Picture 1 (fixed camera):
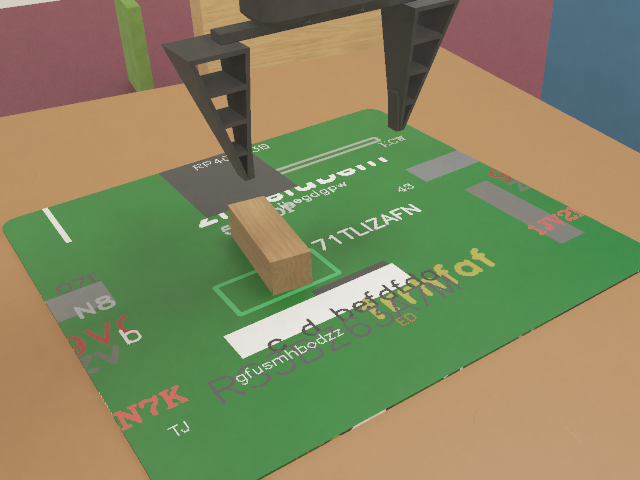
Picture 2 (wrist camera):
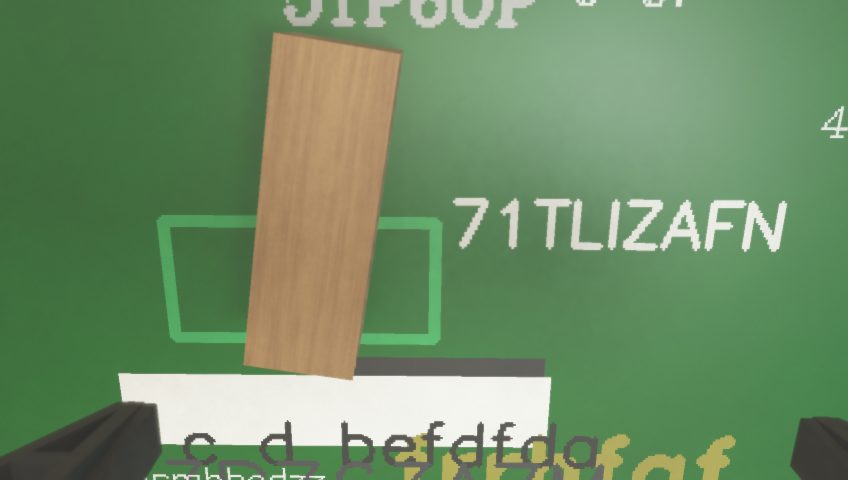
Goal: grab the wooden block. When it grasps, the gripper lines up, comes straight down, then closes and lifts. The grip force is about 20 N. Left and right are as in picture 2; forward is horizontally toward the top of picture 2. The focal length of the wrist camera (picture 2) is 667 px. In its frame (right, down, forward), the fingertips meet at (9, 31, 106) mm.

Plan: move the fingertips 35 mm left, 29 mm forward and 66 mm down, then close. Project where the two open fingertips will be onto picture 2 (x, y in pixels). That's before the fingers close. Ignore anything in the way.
(105, 166) and (523, 177)

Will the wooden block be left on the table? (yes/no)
no

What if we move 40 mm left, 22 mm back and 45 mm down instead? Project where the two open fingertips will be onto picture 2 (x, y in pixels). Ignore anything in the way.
(73, 400) and (506, 410)

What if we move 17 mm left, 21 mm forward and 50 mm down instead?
(157, 216) and (612, 227)
